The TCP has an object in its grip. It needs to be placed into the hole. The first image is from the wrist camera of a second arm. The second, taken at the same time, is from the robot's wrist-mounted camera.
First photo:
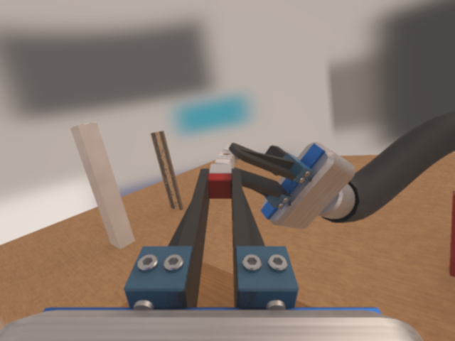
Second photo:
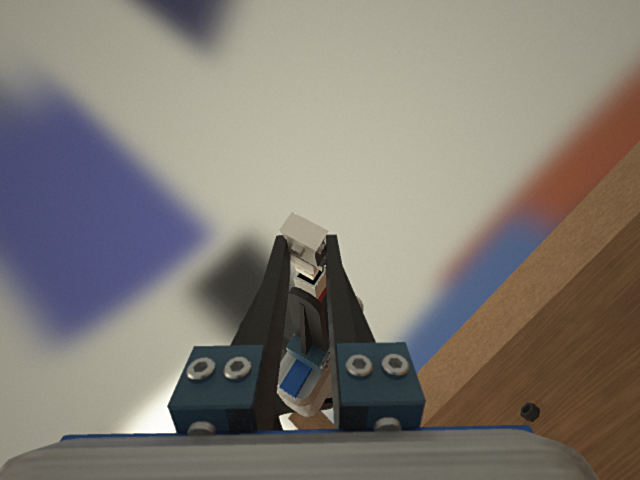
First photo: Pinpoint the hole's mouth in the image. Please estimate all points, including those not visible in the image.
(221, 172)

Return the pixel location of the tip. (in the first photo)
(221, 169)

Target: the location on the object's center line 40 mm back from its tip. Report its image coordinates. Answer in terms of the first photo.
(230, 155)

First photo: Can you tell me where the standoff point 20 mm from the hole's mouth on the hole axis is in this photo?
(222, 161)

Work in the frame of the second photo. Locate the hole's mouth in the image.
(310, 273)

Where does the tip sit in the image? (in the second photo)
(309, 267)

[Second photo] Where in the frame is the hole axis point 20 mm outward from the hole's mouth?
(307, 253)

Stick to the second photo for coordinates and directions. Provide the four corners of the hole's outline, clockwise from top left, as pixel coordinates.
(307, 262), (323, 269), (313, 285), (297, 276)

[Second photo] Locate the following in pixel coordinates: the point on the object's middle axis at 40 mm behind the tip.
(305, 238)

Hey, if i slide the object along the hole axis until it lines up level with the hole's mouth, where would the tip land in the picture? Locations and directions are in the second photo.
(310, 273)

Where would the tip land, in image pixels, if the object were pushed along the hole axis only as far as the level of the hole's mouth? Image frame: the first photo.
(221, 172)

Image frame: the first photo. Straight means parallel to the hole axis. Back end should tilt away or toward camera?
toward

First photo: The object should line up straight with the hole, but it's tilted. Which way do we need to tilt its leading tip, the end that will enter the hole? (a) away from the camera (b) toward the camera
a

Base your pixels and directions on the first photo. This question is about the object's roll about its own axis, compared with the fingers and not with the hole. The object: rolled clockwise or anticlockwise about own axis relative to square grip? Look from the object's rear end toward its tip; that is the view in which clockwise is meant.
clockwise

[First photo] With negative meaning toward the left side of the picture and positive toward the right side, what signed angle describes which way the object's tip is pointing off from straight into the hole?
-10°

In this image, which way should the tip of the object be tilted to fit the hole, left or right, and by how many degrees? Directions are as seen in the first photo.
Right, 10 degrees
